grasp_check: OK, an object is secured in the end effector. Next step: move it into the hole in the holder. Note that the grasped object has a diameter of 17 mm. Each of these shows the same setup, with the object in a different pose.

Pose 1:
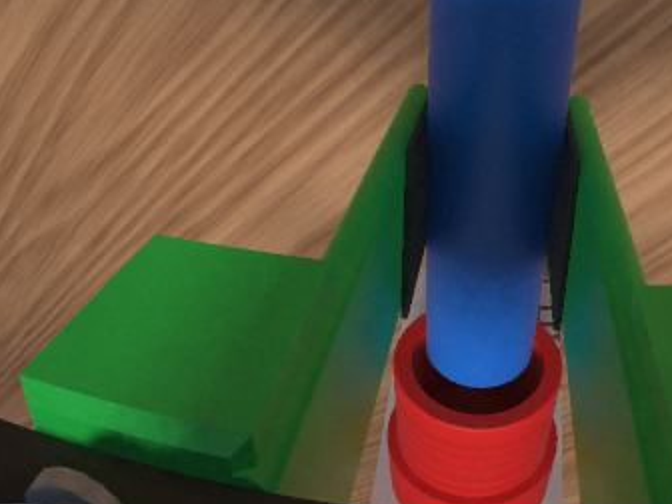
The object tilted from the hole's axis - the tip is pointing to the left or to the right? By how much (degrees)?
0°

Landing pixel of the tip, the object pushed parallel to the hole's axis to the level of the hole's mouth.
(478, 360)

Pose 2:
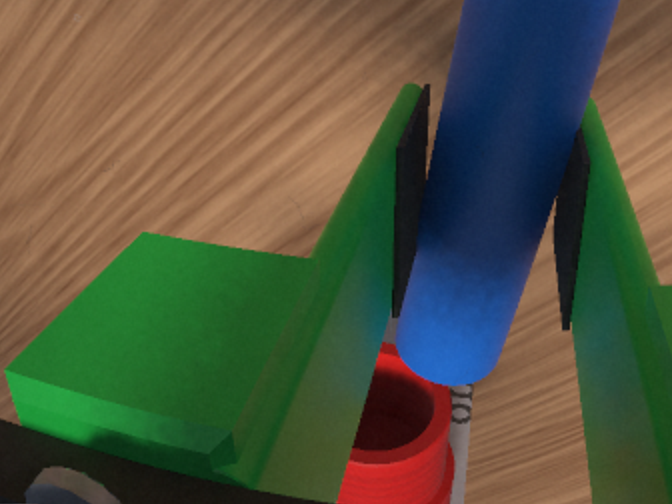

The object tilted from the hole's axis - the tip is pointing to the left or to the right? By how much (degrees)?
6° left

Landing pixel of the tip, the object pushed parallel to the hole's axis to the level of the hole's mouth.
(441, 406)
